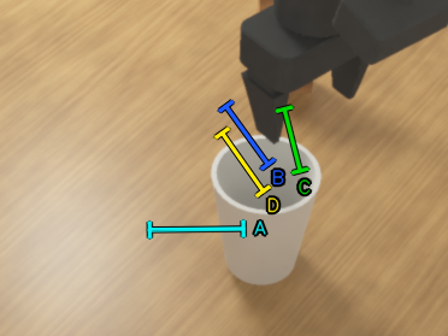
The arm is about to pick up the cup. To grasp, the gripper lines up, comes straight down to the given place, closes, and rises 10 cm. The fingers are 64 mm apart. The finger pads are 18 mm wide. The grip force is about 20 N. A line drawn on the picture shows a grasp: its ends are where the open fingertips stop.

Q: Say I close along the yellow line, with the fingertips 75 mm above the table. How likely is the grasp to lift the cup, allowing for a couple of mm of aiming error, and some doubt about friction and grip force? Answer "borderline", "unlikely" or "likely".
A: likely
